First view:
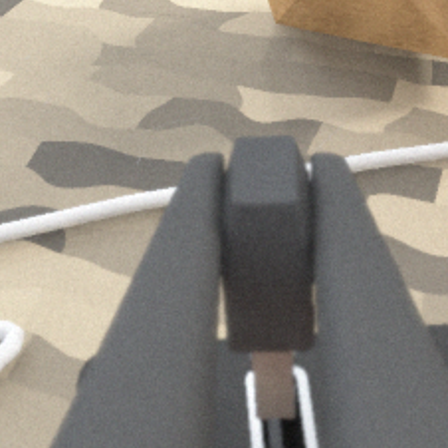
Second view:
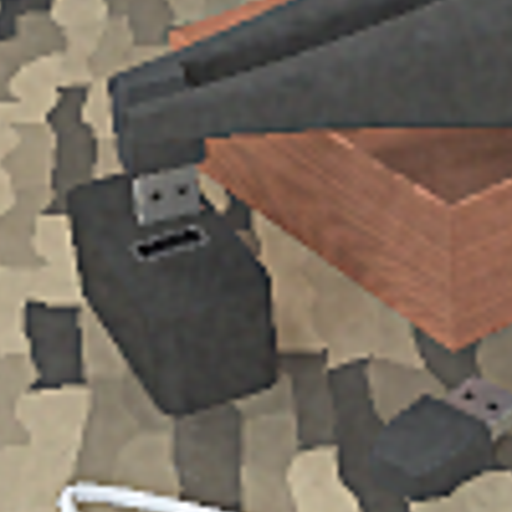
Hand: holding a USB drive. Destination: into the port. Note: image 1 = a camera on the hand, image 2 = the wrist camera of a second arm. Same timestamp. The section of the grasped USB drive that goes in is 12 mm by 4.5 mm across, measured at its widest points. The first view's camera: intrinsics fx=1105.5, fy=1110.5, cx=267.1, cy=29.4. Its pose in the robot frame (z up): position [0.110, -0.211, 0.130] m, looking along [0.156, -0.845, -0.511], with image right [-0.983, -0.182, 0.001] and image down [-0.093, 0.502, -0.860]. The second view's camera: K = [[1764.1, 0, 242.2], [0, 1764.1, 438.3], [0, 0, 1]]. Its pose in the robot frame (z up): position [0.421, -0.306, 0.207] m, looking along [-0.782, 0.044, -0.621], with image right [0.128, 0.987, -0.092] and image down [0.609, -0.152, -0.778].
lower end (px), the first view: (275, 377)
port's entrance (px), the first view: (281, 416)
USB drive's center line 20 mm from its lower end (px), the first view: (268, 245)
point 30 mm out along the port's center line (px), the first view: (283, 221)
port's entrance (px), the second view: (169, 243)
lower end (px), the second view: (169, 212)
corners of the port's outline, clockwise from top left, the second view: (134, 246), (194, 228), (204, 240), (143, 258)
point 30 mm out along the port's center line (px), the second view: (150, 106)
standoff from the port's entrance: 7 mm
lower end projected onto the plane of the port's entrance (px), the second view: (173, 244)
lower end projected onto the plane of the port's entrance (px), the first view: (274, 420)
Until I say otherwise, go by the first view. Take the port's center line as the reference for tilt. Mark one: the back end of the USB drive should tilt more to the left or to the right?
right
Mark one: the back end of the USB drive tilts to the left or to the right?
left
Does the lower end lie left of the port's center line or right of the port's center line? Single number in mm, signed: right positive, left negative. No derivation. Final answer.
-1
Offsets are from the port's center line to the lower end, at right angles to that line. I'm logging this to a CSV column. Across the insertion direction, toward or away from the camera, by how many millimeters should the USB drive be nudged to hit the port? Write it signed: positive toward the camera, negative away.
-1
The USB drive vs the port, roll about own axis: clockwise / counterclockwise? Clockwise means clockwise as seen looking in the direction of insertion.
clockwise
